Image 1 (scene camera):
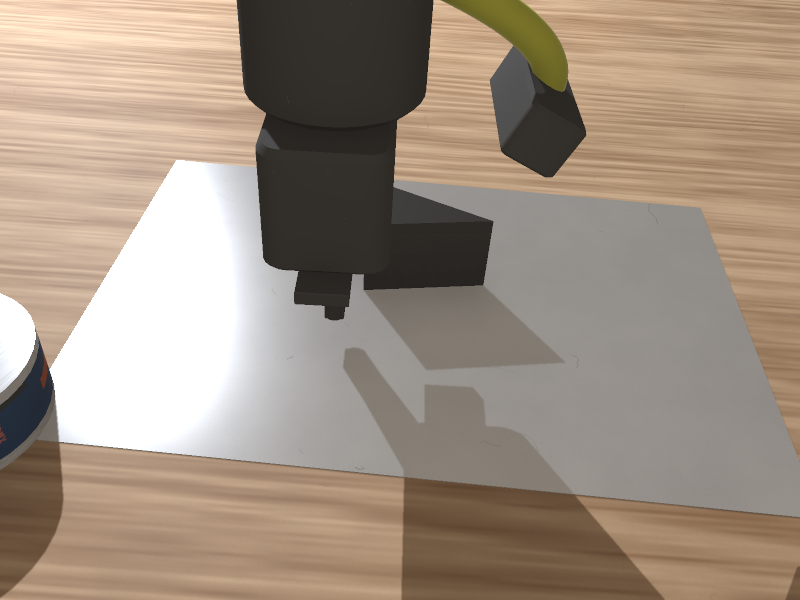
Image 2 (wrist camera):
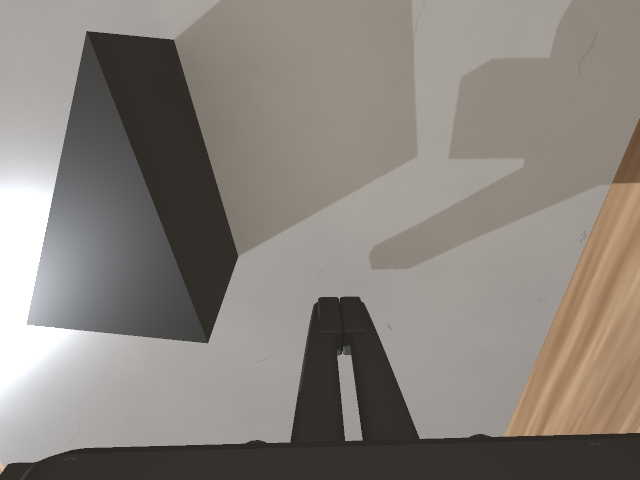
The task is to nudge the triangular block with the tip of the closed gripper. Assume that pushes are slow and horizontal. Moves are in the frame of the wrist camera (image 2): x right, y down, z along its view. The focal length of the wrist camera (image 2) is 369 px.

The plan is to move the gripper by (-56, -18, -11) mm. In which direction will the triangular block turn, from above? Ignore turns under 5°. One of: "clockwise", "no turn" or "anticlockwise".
clockwise

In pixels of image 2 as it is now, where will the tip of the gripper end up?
(148, 253)
